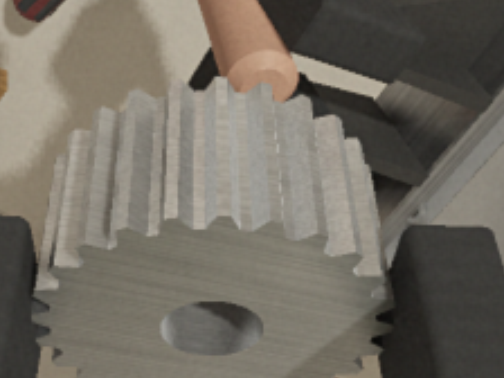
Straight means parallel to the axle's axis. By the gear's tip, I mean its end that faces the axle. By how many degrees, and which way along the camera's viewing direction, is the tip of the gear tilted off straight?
3° toward the camera

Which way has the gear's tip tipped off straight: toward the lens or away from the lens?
Toward the lens, by 3°.

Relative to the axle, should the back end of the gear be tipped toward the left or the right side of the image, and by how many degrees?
Toward the right side, 10 degrees

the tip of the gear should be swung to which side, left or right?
left

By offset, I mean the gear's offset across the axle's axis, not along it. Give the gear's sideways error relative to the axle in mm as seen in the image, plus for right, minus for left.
-11.8 mm

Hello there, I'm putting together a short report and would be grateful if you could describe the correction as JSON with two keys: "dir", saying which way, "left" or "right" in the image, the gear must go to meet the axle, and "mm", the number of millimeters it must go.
{"dir": "right", "mm": 11.8}

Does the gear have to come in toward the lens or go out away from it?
out
